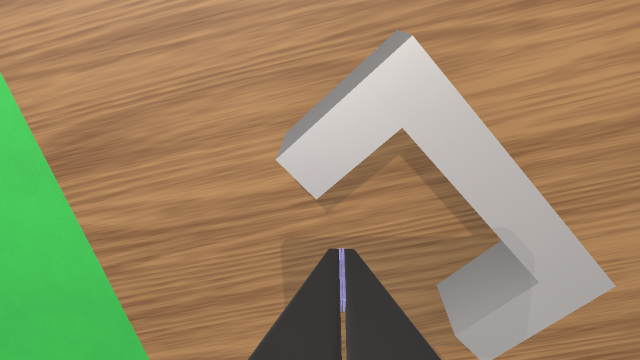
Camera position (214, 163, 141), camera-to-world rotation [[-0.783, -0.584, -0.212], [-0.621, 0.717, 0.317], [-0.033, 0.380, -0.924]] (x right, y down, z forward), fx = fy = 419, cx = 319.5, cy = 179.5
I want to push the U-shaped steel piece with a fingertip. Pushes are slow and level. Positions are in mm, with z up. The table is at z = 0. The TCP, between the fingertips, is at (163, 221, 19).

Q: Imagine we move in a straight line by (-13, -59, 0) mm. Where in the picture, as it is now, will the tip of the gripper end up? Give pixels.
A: (497, 147)

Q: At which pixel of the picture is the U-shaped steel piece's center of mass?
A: (459, 193)

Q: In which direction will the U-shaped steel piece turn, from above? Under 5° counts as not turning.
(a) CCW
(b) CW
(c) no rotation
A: b

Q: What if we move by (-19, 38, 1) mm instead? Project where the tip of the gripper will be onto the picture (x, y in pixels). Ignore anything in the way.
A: (315, 349)

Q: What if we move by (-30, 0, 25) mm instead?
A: (420, 354)
